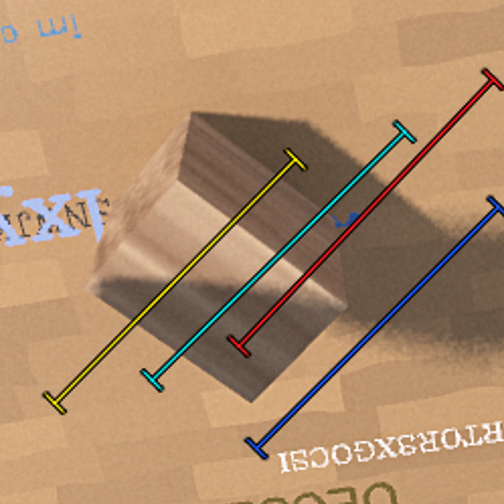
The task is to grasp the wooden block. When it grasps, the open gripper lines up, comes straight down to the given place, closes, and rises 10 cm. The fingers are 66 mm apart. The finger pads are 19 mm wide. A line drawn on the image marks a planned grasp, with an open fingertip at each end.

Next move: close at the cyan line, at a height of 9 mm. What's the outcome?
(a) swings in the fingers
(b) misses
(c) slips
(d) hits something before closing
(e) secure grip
e
